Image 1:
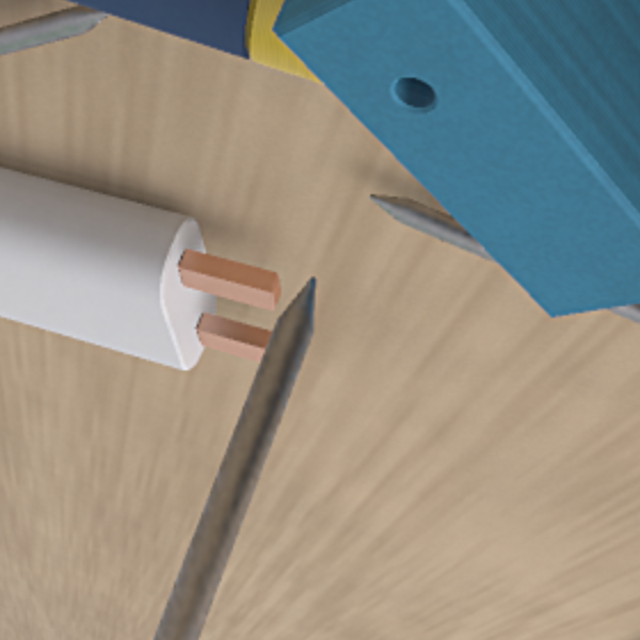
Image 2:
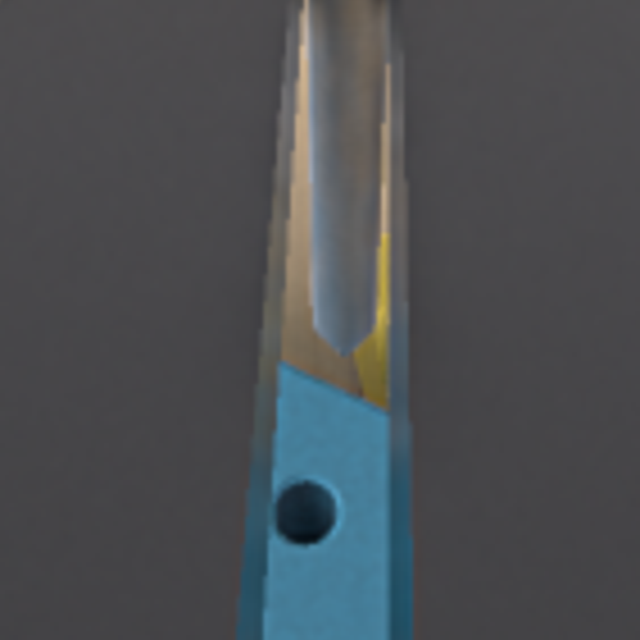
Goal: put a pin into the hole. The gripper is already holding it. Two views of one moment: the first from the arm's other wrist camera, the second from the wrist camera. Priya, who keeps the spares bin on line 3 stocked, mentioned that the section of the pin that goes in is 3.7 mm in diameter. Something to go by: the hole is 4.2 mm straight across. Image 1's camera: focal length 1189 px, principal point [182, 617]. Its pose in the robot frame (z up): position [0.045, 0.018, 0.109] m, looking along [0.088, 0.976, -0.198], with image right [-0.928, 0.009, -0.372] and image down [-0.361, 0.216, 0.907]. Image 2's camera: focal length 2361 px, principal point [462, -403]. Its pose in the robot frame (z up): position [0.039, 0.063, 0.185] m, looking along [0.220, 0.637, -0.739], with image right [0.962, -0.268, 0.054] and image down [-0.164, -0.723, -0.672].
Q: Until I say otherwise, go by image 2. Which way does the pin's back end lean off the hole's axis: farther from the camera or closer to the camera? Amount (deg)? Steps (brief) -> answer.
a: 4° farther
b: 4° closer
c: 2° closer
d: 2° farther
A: If it were straight, the pin would be seen about 25° from end-on
It's seen about 21° from end-on
Its back end leans 25 - 21 = 4° closer to the camera, so its tip points farther from the camera
Final answer: b
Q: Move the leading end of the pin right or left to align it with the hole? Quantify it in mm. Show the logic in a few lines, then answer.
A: Tip at [344, 351], hole at [306, 510]
Gap along the axis ≈ 21.8 mm
Pushed straight in, it lands at [338, 498]
Its miss has a component of 32.5 px right
Scale that way ≈ 15.31 px/mm
Offset = 32.5 / 15.31 = 2.1 mm
Final answer: Left, 2.1 mm
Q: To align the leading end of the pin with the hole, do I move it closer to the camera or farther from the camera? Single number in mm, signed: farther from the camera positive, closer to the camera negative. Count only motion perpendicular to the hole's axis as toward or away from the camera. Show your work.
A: Image 2: tip at [344, 351], hole at [306, 510]
Image 1: tip at [313, 278], hole at [413, 95]
Let g be the gap along the axis, d the offset away from image 2's camera, and s the offset to the right in image 2
s ≈ 2.1 mm
In image 2 it looks 8.6 mm out along the axis: 0.36 g + 0.93 d - 0.02 s = 8.6
In image 1 it looks 17.7 mm out along the axis: 0.8 g + 0.59 d - 0.11 s = 17.7
Solving: g = 21.8 mm, d = 0.9 mm
Final answer: -0.9
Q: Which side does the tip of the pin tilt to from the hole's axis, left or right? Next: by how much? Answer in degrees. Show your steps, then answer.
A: Tip at [344, 351]
30 mm back along its center line: [346, 119]
If it were straight, that would be at [355, 84]
The difference has a component of 7.6 px left
At about 20.4 px/mm, that's 7.6 / 20.4 = 0.4 mm
Its back end leans asin(0.4 / 30) = 1° that way, so its tip points right
Final answer: Right, 1°
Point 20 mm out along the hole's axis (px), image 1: [343, 269]
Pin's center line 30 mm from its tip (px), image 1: [205, 561]
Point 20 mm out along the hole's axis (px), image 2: [307, 378]
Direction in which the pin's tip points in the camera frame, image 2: [-0.04, 0.62, 0.78]
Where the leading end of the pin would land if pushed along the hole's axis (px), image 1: [391, 89]
